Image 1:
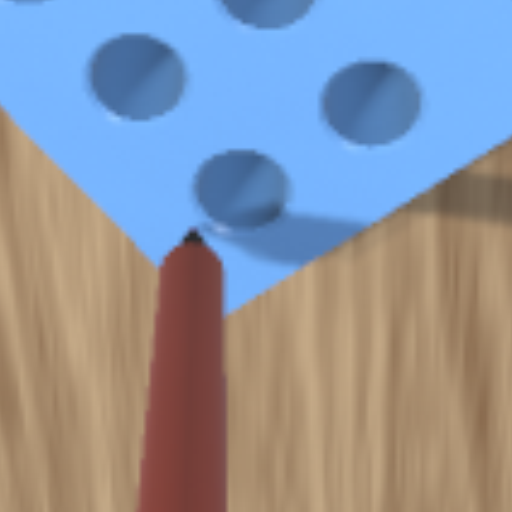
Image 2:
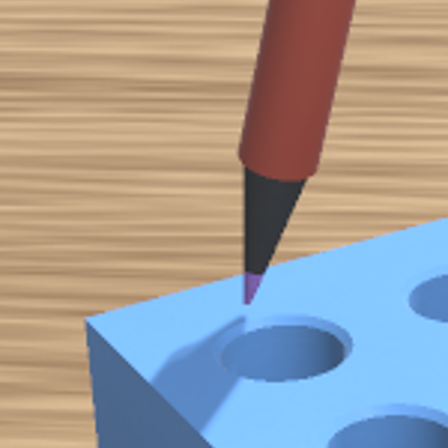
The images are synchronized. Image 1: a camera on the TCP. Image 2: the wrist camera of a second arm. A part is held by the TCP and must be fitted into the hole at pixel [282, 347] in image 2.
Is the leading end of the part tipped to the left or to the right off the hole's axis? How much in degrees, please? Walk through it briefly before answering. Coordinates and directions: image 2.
Leading end at (247, 303)
20 mm back along its center line: (286, 121)
If it were straight, that would be at (234, 108)
The difference has a component of 51.0 px to the right
At about 10.99 px/mm, that's 51.0 / 10.99 = 4.6 mm
Its tail end leans asin(4.6 / 20) = 13° that way, so its leading end points to the left
Answer: Left, 13 deg
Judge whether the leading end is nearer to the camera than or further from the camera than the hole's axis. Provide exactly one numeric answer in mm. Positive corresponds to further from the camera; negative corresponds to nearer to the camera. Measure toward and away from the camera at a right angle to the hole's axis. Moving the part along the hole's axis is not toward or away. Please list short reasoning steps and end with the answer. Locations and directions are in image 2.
Image 2: leading end at (247, 303), hole at (282, 347)
Image 1: leading end at (193, 229), hole at (241, 194)
Let g be the gap along the axis, d the offset away from image 2's camera, and s the offset to the right in image 2
s ≈ -3.1 mm
In image 2 it looks 4.4 mm out along the axis: 0.88 g + 0.47 d = 4.4
In image 1 it looks -5.7 mm across the axis (right is positive): -0.95 d - 0.3 s = -5.7
Solving: g = 1.3 mm, d = 7.0 mm
Answer: +7.0
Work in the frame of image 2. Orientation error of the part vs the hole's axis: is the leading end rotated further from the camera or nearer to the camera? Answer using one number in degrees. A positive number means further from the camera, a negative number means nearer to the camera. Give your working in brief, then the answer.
If it were straight, the part would be seen about 63° from end-on
It's seen about 57° from end-on
Its tail end leans 63 - 57 = 6° nearer to the camera, so its leading end points further from the camera
Answer: +6
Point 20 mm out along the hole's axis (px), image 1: (234, 286)
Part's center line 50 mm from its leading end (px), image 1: (186, 396)
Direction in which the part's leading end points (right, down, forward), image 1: [0.04, -0.27, 0.96]
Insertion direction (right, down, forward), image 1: [0.09, -0.50, 0.86]
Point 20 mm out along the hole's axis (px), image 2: (271, 148)
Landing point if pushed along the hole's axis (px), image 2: (247, 314)
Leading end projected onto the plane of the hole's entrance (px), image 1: (194, 223)
